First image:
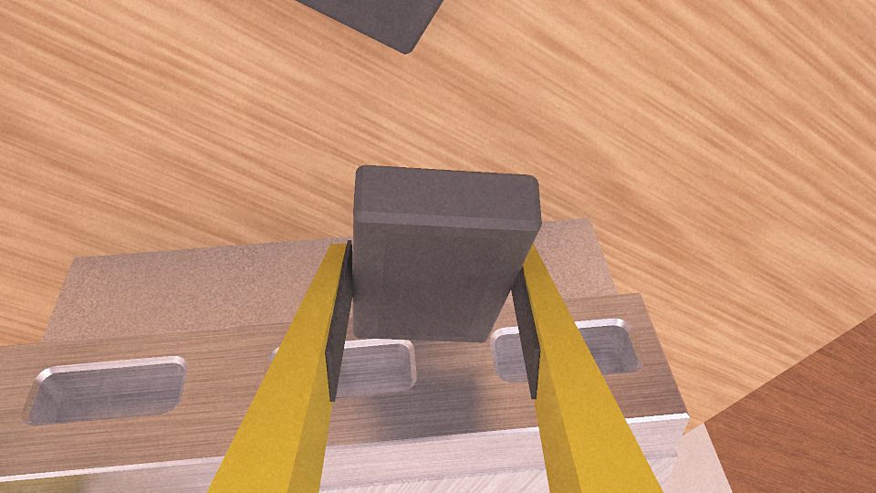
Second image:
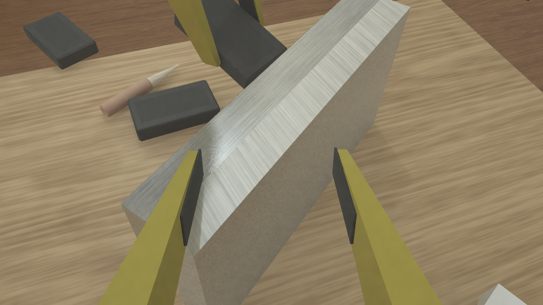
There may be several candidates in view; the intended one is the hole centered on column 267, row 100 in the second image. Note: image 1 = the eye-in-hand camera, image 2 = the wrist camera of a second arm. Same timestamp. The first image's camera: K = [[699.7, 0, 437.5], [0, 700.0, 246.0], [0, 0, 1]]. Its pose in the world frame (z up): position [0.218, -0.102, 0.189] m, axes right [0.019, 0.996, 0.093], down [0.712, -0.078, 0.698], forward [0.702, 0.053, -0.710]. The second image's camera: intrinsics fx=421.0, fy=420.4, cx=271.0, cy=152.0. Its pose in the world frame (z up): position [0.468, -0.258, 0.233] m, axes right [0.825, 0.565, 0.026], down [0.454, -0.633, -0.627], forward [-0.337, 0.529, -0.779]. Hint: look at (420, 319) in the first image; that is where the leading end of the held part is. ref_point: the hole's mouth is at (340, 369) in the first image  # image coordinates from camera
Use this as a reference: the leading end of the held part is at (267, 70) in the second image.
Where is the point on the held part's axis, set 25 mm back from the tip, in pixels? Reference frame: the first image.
(430, 278)
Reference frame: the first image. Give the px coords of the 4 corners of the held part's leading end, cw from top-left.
(360, 300), (480, 305), (481, 339), (358, 334)
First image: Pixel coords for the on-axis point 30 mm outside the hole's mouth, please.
(325, 296)
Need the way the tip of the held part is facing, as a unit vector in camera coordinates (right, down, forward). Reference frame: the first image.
[-0.11, 0.47, 0.87]
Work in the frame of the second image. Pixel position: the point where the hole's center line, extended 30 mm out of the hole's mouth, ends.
(223, 78)
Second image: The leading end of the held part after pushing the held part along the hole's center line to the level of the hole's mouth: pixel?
(290, 80)
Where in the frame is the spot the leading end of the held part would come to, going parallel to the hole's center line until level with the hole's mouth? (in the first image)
(422, 355)
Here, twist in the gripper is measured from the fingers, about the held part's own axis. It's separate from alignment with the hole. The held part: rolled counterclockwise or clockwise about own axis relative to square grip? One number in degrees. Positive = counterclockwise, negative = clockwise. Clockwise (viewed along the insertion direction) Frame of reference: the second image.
-1
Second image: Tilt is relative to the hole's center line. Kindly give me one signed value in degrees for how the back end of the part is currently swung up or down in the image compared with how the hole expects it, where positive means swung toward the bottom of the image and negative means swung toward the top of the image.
-16°
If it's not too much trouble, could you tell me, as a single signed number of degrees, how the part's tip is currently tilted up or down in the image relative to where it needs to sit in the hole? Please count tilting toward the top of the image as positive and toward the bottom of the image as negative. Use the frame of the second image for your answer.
-16°
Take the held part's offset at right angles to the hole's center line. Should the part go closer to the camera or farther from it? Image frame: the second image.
Closer
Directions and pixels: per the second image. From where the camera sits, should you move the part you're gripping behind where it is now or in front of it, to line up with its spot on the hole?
In front
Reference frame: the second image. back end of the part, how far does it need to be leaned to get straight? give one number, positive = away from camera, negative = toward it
+9°
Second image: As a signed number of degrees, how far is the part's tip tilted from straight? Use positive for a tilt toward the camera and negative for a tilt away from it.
-9°
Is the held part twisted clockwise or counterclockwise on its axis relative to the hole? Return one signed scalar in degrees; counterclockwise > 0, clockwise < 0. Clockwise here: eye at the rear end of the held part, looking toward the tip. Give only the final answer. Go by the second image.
-4
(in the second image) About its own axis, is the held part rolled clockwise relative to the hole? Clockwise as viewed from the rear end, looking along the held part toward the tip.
Yes
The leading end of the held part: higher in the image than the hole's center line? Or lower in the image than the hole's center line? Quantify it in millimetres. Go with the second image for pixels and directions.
15.4 mm higher
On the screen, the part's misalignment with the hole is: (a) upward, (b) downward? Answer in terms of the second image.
(a) upward
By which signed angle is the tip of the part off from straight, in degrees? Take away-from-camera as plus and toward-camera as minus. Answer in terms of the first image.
+18°
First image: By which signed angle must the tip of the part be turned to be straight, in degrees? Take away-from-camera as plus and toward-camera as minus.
-18°
